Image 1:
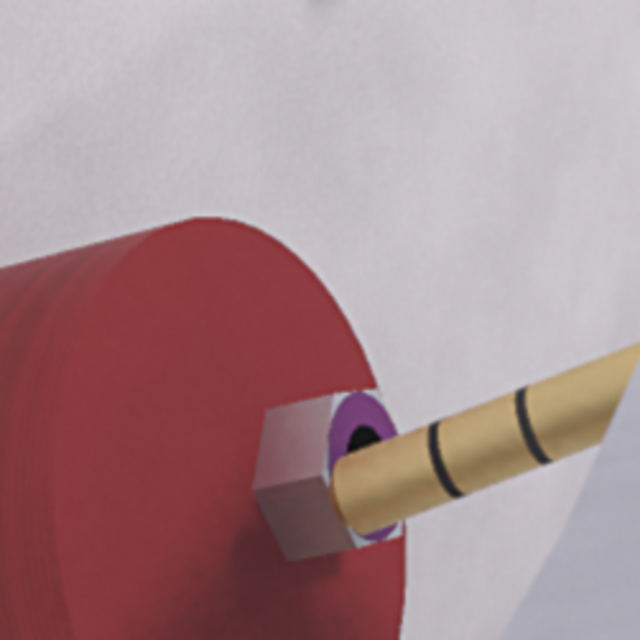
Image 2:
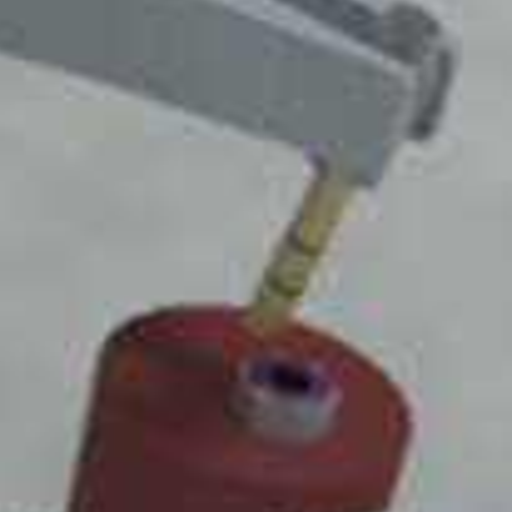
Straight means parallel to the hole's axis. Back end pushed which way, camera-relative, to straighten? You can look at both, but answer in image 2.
Away from the camera.

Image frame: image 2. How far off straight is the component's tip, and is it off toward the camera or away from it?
2°, away from the camera

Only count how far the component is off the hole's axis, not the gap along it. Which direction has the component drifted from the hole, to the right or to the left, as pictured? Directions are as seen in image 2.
It has drifted to the left.

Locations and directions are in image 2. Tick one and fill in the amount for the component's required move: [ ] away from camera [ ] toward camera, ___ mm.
Toward camera, 7.4 mm

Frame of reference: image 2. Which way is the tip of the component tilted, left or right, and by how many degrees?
Left, 11 degrees

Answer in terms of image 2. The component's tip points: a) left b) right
a

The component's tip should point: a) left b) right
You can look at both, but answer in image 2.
b
